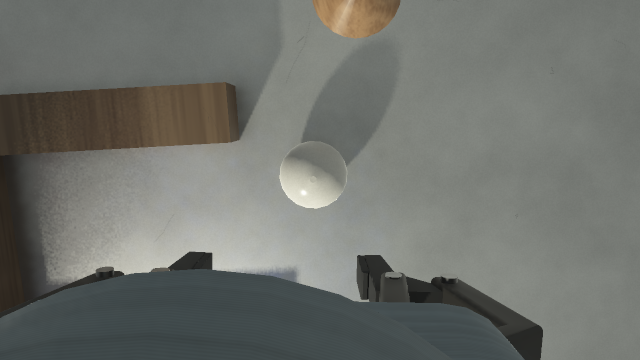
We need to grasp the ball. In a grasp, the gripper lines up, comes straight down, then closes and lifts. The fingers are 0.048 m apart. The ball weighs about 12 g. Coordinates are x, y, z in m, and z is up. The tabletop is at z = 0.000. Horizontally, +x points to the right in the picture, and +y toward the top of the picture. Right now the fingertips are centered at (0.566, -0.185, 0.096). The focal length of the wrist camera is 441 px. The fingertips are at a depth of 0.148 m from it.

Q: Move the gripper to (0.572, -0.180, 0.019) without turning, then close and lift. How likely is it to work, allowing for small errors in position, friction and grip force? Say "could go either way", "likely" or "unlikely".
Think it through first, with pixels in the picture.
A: Open fingertips: (260, 205) and (355, 207)
Their height above the table: 0.019 m
Way in: clear.
The fingers overlap it by 0.010 m from their tips.
They only catch its edge, so the first finger pushes it aside.
Answer: unlikely
